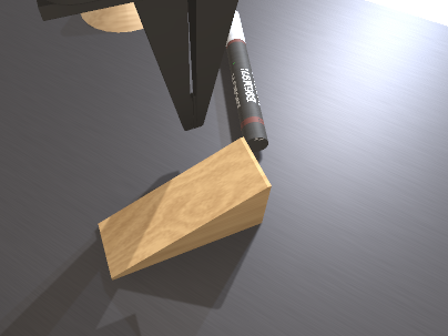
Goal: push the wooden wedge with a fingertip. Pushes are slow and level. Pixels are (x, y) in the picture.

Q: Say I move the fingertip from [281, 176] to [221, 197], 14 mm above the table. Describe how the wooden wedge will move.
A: It slides along with almost no turn.
